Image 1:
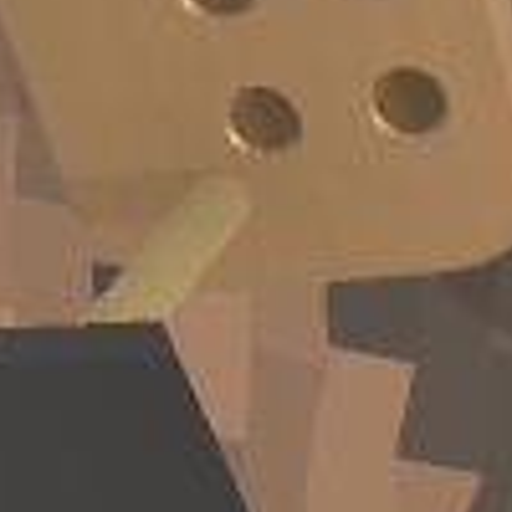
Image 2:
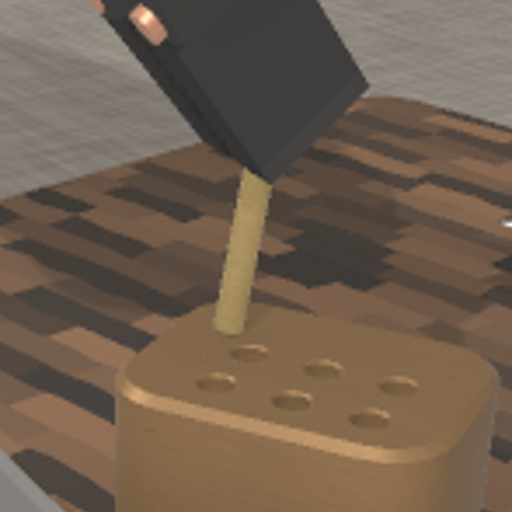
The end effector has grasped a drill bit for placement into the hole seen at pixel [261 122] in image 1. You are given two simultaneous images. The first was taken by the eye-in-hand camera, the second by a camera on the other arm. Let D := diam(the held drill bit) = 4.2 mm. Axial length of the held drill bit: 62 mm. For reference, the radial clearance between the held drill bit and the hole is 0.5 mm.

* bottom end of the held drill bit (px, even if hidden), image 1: [226, 195]
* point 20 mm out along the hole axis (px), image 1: [177, 301]
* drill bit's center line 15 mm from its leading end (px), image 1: [131, 310]
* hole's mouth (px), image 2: [249, 352]
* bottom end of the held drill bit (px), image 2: [227, 331]
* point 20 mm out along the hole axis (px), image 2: [256, 215]
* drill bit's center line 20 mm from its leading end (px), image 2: [254, 195]
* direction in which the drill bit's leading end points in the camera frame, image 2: [-0.17, 0.87, 0.46]
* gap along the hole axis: 0.0004 m
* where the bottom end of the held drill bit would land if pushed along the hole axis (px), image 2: [227, 334]
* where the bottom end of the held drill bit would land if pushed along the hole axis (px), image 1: [227, 191]

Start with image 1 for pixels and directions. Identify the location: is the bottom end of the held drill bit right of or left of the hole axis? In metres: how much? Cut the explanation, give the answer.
left, 0.0001 m

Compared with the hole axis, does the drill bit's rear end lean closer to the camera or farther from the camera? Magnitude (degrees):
0 degrees

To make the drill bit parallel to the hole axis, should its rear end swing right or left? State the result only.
right

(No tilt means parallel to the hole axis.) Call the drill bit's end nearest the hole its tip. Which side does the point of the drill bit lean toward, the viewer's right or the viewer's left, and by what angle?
The viewer's right, 9°

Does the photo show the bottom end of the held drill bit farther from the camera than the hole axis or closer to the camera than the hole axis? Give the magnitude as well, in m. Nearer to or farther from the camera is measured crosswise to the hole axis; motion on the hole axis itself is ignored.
farther, 0.0069 m

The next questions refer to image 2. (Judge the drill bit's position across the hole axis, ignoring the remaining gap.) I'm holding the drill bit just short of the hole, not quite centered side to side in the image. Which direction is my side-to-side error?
Leftward.

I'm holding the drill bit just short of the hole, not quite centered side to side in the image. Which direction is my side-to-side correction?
Rightward.
